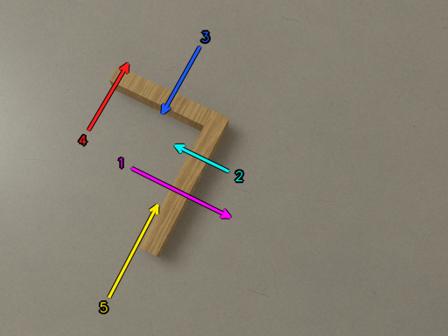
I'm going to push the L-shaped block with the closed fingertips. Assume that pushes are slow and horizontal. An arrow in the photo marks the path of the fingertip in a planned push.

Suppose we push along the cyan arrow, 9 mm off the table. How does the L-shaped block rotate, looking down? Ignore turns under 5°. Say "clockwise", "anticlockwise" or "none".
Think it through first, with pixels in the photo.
The push goes from (227, 171) to (175, 145).
In the photo, it goes mostly left.
The center of mass is at (175, 147).
The push's line passes through the center of mass.
Pushing left, through the center of mass, slides it with almost no turn.
Answer: none
